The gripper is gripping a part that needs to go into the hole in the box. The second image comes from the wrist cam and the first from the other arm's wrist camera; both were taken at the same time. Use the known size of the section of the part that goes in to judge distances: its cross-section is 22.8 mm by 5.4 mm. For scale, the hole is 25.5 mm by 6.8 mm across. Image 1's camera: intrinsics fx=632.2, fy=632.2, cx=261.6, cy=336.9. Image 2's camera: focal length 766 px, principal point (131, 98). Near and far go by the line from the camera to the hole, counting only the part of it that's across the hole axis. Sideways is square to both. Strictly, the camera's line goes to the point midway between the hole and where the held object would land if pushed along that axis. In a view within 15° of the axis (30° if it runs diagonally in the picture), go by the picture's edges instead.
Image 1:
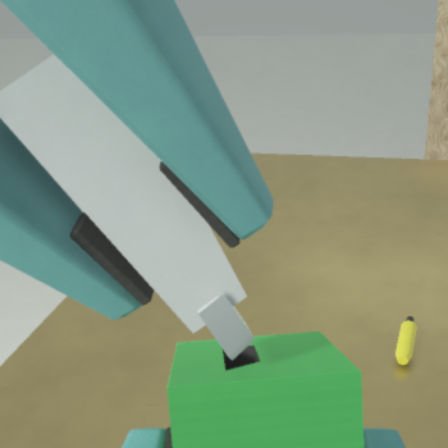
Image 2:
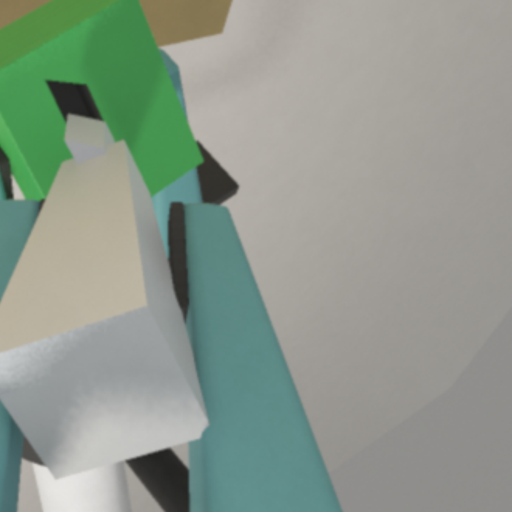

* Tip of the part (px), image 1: (240, 341)
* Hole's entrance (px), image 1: (240, 354)
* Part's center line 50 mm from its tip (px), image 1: (78, 108)
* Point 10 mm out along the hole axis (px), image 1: (236, 304)
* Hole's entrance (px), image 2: (87, 128)
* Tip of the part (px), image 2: (107, 157)
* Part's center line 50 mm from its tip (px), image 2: (99, 361)
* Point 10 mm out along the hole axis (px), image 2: (112, 142)
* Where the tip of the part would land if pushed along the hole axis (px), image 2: (98, 151)
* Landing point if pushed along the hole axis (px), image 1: (241, 360)
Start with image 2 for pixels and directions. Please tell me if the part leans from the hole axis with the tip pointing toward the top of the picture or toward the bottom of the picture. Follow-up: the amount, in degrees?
Up, 25.9°
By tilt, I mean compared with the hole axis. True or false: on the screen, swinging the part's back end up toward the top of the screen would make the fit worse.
False
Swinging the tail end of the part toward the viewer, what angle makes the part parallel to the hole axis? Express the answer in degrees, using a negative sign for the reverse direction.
-15.6
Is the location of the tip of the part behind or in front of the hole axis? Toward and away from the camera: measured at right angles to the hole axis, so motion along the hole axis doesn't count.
Behind
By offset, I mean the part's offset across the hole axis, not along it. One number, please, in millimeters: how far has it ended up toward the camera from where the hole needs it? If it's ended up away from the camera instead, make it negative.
-4.7 mm
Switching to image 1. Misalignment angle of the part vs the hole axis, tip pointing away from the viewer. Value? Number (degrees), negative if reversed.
1.0
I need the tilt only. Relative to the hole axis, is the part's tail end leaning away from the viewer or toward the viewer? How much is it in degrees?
Toward, 1.0°
